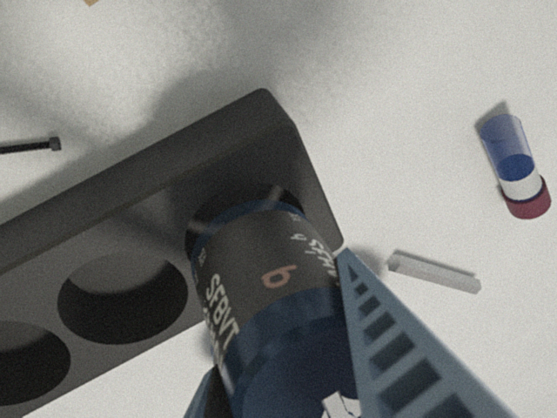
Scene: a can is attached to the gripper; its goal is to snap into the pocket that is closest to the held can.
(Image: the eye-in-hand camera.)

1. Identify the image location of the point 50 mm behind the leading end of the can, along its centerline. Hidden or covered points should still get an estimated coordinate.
(306, 359)

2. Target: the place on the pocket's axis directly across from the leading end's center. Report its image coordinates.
(254, 253)

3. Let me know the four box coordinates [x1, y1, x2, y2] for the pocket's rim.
[184, 182, 306, 283]

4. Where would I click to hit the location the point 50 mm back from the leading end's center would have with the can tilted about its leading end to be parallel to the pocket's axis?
(302, 370)

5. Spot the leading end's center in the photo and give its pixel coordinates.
(253, 253)

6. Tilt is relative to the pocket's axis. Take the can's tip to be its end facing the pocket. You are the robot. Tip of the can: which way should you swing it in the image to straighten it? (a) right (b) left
a

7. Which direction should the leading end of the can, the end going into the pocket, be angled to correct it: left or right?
right

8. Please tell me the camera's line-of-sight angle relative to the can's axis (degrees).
38 degrees

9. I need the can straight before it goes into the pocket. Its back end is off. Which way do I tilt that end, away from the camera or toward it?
Away from the camera.

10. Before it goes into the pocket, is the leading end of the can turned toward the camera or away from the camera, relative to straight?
away

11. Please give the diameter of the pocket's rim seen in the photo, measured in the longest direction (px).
125 px

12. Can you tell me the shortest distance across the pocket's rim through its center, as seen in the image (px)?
96 px

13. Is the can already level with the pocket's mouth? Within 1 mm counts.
no

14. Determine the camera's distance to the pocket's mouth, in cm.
17.5 cm

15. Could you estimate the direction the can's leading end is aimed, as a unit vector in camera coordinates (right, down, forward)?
[-0.32, -0.49, 0.81]

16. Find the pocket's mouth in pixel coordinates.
(247, 236)

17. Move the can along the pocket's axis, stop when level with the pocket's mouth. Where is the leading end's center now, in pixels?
(246, 236)

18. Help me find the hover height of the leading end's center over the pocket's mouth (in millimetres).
9.6 mm
